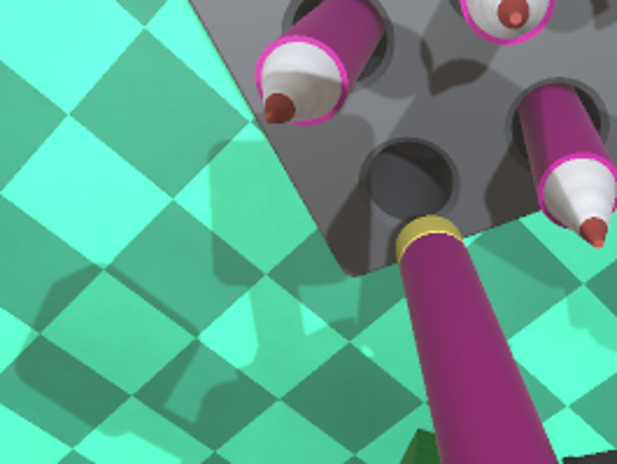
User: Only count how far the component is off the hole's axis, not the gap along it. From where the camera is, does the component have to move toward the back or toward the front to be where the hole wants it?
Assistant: front
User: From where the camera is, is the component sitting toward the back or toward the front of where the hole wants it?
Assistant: back
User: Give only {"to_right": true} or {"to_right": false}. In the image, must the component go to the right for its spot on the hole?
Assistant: {"to_right": false}
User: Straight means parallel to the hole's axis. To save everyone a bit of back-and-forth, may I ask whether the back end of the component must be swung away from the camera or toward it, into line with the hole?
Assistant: Away
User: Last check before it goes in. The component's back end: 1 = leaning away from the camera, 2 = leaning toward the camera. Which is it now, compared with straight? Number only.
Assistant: 2
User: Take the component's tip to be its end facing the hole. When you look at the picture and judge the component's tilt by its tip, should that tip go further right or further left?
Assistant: The tip should go further right.
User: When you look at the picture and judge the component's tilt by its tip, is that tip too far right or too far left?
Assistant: The tip is too far left.
